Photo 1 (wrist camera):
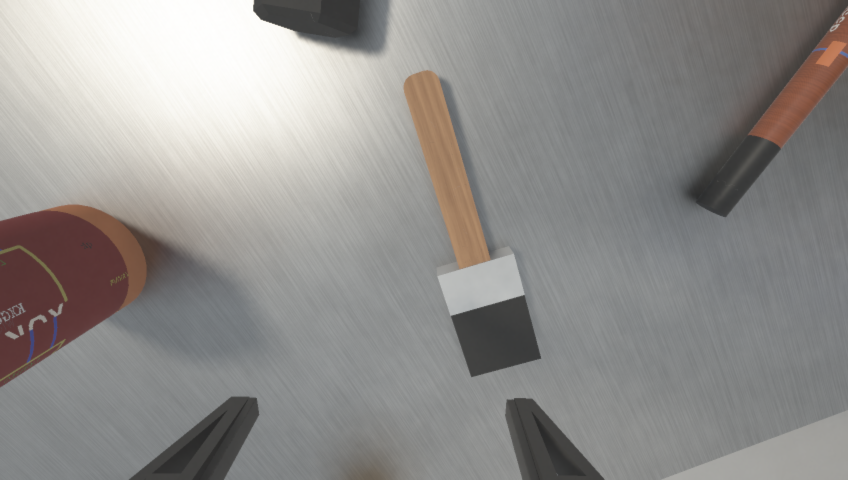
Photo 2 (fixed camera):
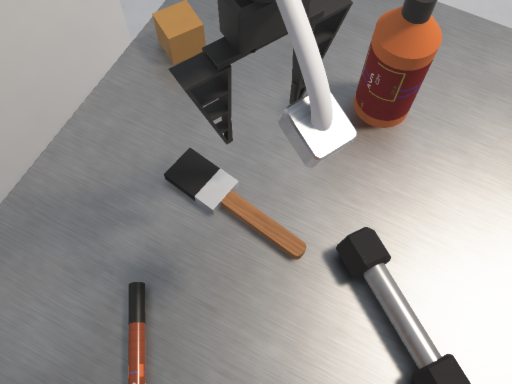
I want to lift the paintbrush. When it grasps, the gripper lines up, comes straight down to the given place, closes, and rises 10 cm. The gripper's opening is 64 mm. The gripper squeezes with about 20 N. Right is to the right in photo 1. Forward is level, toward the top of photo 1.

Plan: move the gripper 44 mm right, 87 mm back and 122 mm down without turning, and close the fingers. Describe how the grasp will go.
The fingers miss it, and close on air.

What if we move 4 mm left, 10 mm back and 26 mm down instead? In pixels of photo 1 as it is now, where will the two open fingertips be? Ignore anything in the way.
[282, 375] and [475, 377]

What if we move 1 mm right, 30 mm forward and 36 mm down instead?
[296, 250] and [493, 251]

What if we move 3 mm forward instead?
[257, 395] and [506, 397]

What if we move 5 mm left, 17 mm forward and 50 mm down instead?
[293, 272] and [468, 273]

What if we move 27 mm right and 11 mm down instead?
[369, 378] and [592, 379]

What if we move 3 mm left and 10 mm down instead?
[262, 380] and [487, 381]

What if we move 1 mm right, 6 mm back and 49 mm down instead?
[314, 328] and [482, 329]

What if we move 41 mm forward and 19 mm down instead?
[267, 232] and [500, 234]
